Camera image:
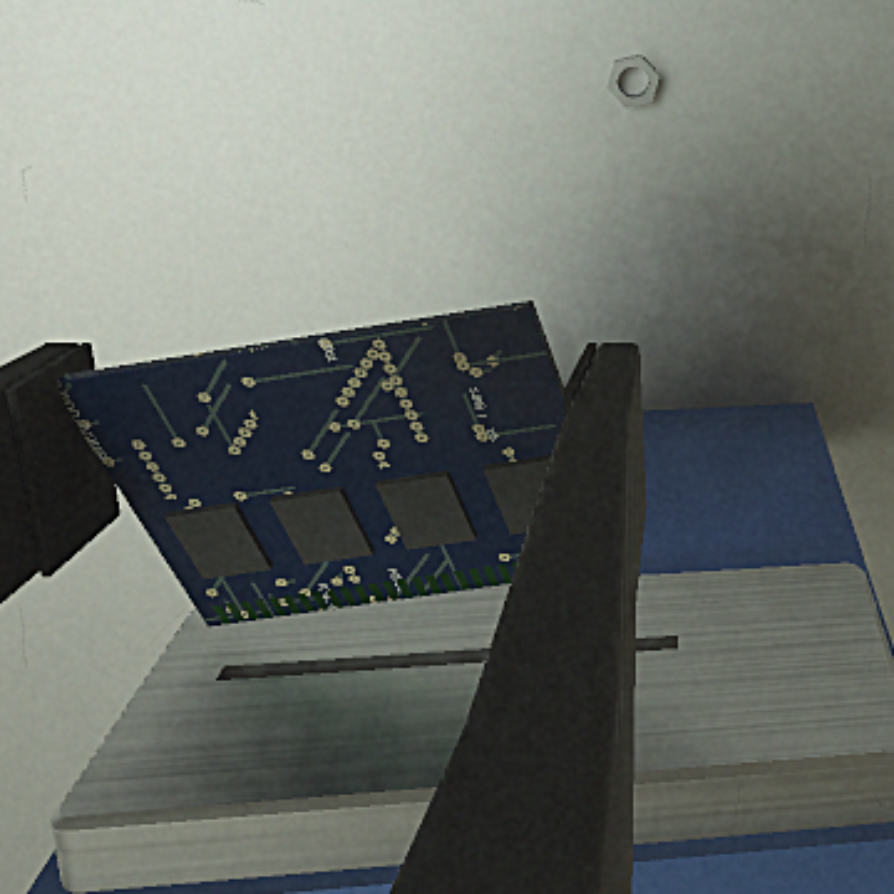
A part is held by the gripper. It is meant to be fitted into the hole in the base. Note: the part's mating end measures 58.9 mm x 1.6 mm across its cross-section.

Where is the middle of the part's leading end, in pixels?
[416, 594]
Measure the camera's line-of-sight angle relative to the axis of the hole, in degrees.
59°
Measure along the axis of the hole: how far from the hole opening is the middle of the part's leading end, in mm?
7.9 mm
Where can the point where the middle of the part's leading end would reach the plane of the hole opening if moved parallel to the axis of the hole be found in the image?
[421, 645]
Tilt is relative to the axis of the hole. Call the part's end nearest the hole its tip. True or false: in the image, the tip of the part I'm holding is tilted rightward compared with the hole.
True
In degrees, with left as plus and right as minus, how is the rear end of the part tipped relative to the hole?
+15°
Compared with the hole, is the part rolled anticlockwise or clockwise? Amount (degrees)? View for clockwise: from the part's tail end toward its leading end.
Clockwise, 7°
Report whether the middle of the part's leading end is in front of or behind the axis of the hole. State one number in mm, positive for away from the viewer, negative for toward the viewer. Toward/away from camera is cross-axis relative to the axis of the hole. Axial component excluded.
4.5
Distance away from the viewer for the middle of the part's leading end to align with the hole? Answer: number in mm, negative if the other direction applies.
-4.5
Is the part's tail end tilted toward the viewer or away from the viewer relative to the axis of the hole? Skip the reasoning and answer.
Toward
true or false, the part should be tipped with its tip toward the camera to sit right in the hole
true
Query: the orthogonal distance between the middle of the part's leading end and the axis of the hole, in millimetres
6.0 mm
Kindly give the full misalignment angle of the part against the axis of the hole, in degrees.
21°
